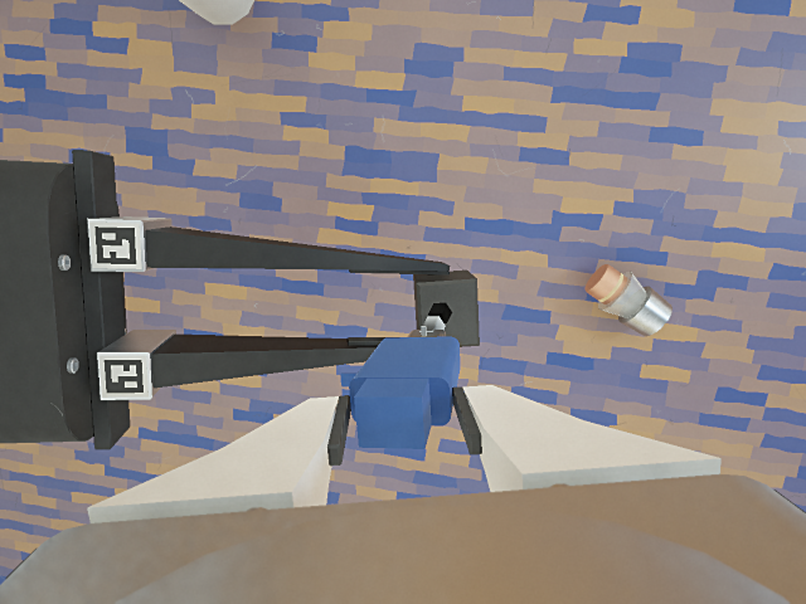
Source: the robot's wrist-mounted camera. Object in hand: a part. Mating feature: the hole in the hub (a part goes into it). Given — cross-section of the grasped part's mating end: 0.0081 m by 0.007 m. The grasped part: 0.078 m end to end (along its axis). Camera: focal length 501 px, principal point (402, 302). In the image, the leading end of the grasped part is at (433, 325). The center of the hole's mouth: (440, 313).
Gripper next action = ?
Swing the part's back end 12° right, pivoting on its tip. Shift the part 3.1 mm right and 2.5 mm up in the image. Then slide it straight in.

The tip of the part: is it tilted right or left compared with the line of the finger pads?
Right
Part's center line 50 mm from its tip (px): (411, 375)
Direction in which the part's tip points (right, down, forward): [0.18, -0.21, 0.96]
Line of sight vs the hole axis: 14°

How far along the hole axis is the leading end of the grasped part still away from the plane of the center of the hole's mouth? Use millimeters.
Hard to tell when looking along the axis: roughly 6 to 26 mm. A side view would help.
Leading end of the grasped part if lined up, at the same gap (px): (442, 318)
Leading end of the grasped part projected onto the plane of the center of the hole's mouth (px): (431, 320)
